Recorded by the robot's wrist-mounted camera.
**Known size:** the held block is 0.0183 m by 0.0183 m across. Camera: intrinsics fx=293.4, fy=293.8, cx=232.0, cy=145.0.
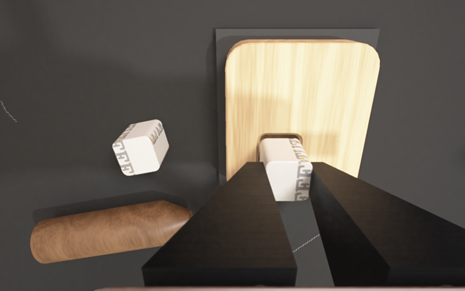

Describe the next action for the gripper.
It's lined up and straight, so guide it straight in.
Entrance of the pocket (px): [278, 154]
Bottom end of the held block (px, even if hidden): [279, 155]
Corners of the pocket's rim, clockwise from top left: [259, 135], [300, 135], [296, 171], [258, 171]
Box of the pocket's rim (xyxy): [258, 135, 300, 171]
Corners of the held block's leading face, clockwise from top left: [261, 138], [299, 138], [296, 172], [260, 172]
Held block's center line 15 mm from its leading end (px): [284, 171]
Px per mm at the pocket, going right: 2.1
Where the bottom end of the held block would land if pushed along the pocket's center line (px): [278, 154]
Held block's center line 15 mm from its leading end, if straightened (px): [284, 171]
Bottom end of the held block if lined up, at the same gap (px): [279, 155]
